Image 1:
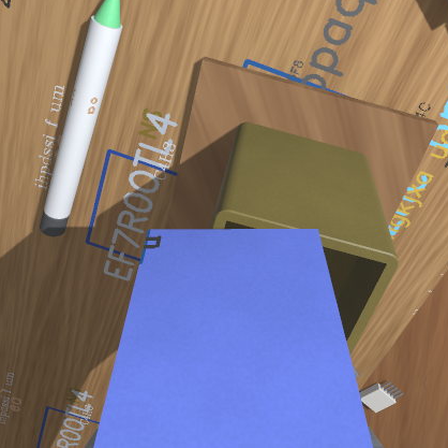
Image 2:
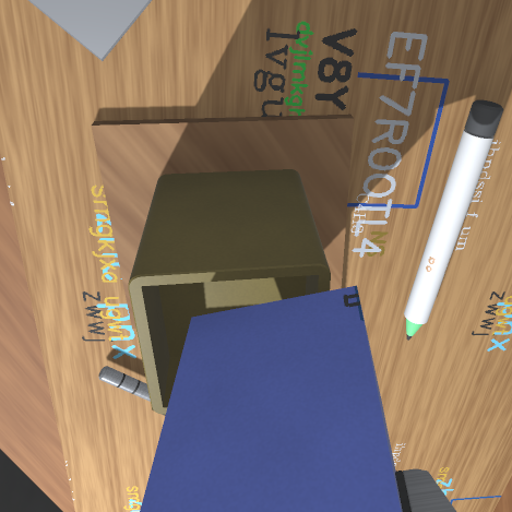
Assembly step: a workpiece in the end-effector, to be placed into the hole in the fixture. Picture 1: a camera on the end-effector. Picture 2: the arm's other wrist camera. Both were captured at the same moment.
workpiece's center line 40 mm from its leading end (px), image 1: [233, 430]
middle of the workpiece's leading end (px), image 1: [233, 291]
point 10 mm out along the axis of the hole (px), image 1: [282, 327]
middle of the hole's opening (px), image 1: [283, 301]
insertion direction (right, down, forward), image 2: [-0.12, -0.49, 0.86]
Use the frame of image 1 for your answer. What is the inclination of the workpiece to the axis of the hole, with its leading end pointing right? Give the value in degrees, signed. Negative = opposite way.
-6
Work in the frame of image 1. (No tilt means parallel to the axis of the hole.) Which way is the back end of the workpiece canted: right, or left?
It's canted right.
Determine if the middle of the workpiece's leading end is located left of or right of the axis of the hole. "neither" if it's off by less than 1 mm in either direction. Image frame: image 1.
left
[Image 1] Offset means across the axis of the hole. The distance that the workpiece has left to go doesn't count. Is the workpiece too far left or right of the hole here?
left
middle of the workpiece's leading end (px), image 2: [292, 361]
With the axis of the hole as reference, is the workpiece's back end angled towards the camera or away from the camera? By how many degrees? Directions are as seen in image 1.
away, 2°
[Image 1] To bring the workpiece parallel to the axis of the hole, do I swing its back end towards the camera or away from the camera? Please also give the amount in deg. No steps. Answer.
towards, 2°
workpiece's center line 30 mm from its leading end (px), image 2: [292, 459]
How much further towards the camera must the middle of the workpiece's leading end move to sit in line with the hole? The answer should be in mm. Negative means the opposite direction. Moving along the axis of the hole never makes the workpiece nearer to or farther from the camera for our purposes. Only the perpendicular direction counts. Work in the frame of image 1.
-6.3
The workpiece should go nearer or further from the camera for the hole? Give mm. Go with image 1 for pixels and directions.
Further, 6.3 mm.
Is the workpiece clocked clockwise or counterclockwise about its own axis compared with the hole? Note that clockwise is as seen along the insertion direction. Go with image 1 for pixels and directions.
counterclockwise
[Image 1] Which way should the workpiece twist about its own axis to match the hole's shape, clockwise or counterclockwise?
clockwise
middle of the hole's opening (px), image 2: [235, 345]
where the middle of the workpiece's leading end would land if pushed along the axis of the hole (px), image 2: [290, 349]
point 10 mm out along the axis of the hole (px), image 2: [236, 372]
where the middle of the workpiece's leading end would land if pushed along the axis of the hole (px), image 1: [235, 280]
